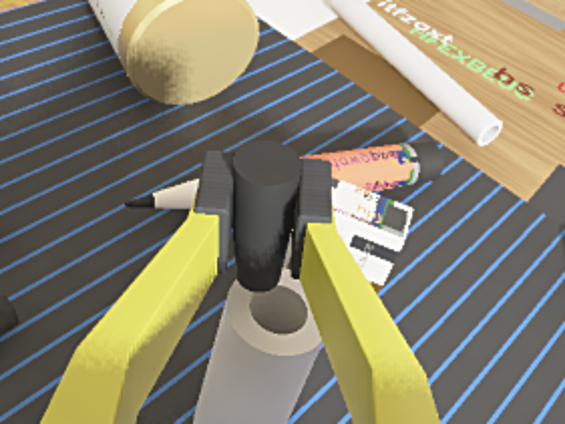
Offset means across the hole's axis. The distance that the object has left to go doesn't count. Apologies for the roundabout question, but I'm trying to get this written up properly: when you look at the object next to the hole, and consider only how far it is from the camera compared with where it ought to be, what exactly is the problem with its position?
It's too far from the camera

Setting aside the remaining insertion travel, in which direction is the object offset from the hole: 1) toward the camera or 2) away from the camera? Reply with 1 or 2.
2

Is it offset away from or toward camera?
Away

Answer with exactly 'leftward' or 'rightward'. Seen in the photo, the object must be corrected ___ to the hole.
rightward

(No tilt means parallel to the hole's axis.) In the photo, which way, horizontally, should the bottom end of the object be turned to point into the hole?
Left
